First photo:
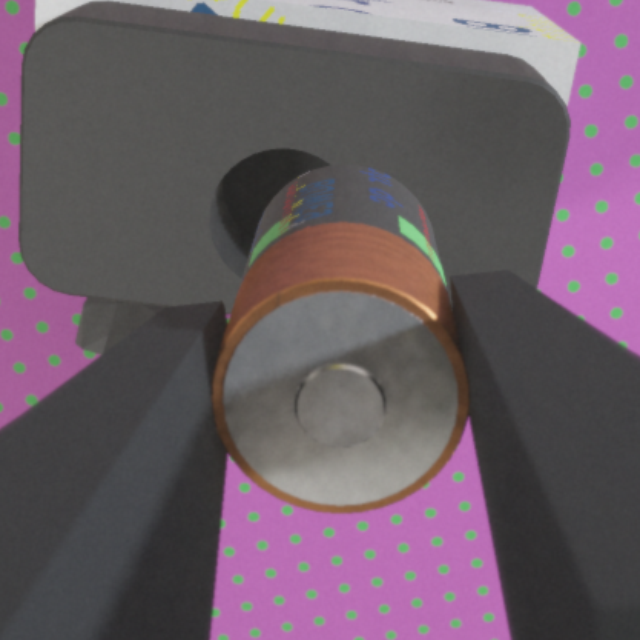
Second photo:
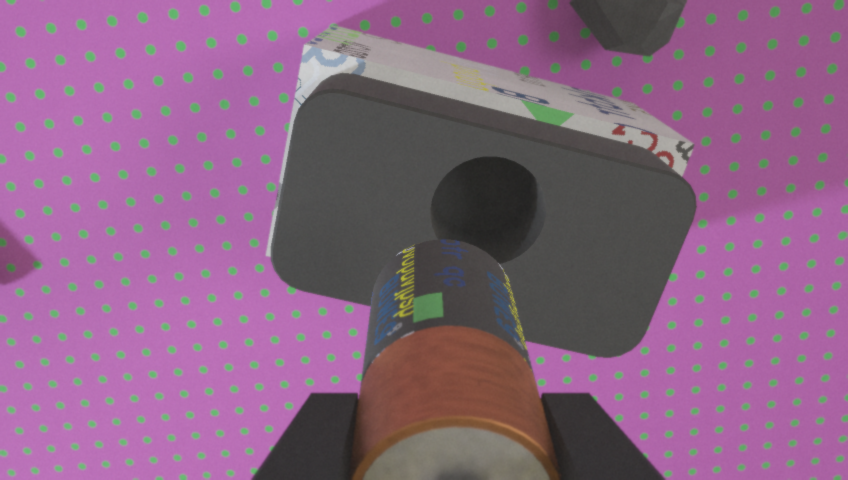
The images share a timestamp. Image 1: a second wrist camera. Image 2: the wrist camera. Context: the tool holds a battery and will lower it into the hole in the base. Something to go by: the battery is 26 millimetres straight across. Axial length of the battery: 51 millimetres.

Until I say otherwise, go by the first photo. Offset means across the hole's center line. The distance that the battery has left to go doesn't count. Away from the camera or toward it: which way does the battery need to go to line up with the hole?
away

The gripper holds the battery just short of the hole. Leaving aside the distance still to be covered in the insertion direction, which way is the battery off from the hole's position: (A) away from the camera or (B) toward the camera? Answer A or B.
B

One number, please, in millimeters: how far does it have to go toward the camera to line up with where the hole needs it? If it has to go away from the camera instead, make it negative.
-7.5 mm

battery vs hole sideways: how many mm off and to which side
10.0 mm, right

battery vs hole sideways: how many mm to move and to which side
10.0 mm, left

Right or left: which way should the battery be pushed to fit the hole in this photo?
It should be pushed to the left.

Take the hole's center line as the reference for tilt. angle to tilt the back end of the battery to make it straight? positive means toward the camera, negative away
-2°

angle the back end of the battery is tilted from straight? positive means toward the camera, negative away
+2°

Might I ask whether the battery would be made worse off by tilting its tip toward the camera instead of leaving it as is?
No
